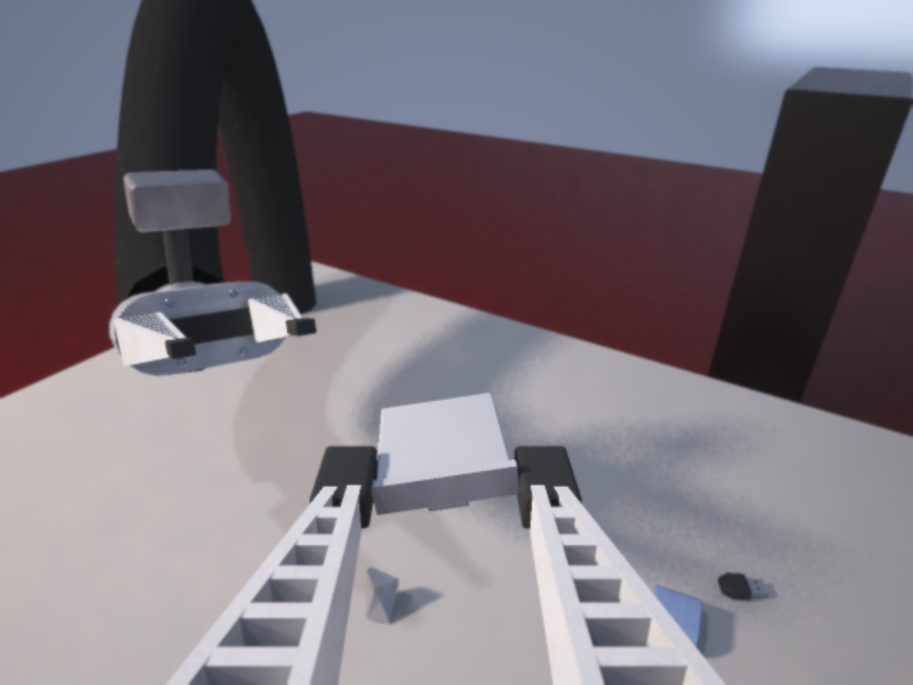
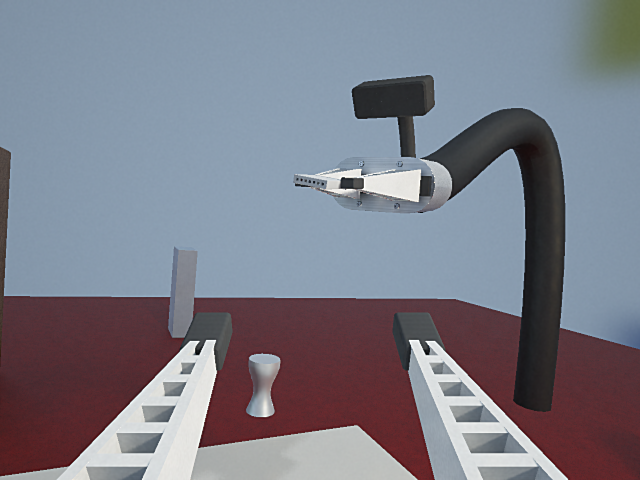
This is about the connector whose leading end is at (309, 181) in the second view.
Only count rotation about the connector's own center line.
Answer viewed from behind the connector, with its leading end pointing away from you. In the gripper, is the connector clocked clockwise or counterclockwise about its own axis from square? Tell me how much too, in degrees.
Counterclockwise, 8°
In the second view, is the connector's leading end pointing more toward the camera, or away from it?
Toward
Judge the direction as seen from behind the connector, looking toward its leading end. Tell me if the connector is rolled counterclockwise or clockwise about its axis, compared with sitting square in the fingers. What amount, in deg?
Counterclockwise, 8°
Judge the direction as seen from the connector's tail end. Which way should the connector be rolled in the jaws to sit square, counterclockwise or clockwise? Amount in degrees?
Clockwise, 8°
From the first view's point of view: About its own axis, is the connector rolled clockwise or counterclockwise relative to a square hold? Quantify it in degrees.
Counterclockwise, 8°
